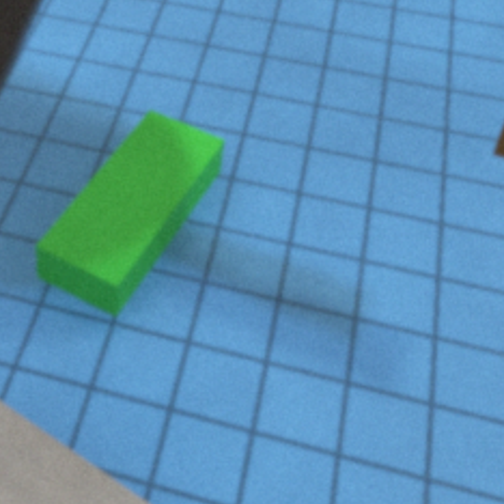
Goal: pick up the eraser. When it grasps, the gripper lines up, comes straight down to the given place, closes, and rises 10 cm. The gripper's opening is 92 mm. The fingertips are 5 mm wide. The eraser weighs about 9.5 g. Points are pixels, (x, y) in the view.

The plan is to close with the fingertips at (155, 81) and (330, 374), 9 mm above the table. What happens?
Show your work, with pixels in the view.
Way in: clear.
The fingers overlap it by 2 mm from their tips.
They only catch its edge, so the first finger pushes it aside.
Answer: A finger catches its edge, and pushes it aside.
